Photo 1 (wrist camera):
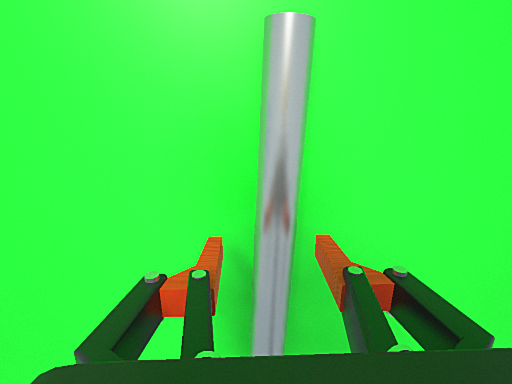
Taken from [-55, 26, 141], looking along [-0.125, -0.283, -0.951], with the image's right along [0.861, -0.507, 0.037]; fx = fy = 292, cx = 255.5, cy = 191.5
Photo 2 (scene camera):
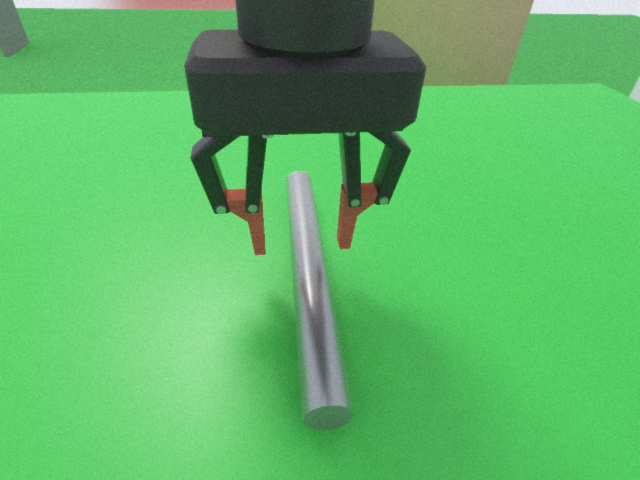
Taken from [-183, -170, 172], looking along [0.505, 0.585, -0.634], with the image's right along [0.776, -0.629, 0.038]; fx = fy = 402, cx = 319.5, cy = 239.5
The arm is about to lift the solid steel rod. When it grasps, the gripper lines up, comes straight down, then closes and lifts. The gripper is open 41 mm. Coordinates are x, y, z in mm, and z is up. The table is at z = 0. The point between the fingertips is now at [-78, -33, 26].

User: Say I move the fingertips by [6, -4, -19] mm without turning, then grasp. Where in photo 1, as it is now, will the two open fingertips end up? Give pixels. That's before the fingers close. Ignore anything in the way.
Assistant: [238, 229] and [319, 227]

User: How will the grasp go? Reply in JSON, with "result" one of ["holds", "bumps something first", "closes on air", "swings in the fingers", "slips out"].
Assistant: {"result": "holds"}
